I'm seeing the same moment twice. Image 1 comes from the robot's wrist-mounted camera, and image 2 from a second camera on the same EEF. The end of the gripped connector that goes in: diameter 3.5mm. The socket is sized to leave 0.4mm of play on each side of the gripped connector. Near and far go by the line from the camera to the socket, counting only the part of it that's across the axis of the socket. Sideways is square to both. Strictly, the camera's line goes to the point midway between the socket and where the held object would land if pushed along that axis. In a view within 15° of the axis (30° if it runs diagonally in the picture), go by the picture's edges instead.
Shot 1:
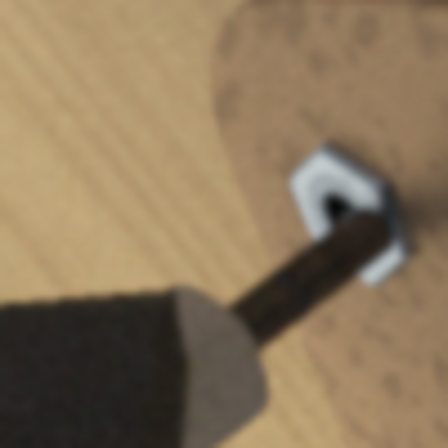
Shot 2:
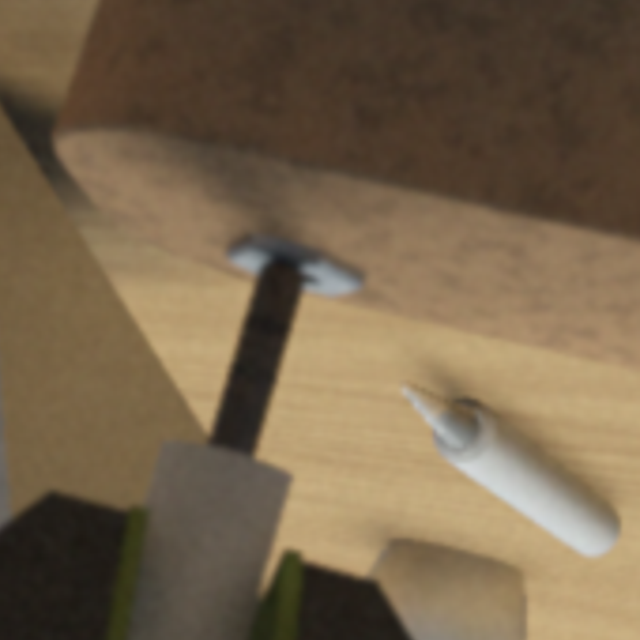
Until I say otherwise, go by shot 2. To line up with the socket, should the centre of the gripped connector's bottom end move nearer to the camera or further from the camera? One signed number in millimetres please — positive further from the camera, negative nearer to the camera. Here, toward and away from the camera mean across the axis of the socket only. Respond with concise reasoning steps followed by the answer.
Shot 2: tip at (285, 264), socket at (292, 274)
Shot 1: tip at (379, 225), socket at (345, 219)
Let g be the gap along the axis, d the offset away from shot 2's camera, and s the offset to the right in shot 2
s ≈ -0.7 mm
In shot 2 it looks -0.6 mm out along the axis: 0.98 g + 0.21 d = -0.6
In shot 1 it looks 1.5 mm across the axis (down is positive): -0.62 d + 0.79 s = 1.5
Solving: g = 0.1 mm, d = -3.3 mm
So: 3.3
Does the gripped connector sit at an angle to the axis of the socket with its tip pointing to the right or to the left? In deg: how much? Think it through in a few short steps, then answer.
Tip at (285, 264)
20 mm back along its center line: (202, 546)
If it were straight, that would be at (202, 546)
The difference has a component of 0.0 px to the left
At about 15.04 px/mm, that's 0.0 / 15.04 = 0.0 mm
Its tail end leans asin(0.0 / 20) = 0° that way
So: 0 deg
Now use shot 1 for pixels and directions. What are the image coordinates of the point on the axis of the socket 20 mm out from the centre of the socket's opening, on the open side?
(104, 400)
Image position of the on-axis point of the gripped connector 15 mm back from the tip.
(201, 361)
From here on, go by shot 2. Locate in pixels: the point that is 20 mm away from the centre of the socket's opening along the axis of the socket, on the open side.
(211, 551)
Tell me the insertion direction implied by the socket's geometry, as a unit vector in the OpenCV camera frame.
[0.23, -0.91, 0.33]
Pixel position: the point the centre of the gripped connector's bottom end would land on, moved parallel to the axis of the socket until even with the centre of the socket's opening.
(286, 262)
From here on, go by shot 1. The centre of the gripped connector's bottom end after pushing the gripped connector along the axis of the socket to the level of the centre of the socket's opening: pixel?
(381, 224)
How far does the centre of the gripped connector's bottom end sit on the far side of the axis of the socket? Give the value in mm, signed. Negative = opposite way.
-3.1
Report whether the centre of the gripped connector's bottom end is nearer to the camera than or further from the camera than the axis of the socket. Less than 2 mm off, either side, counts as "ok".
nearer
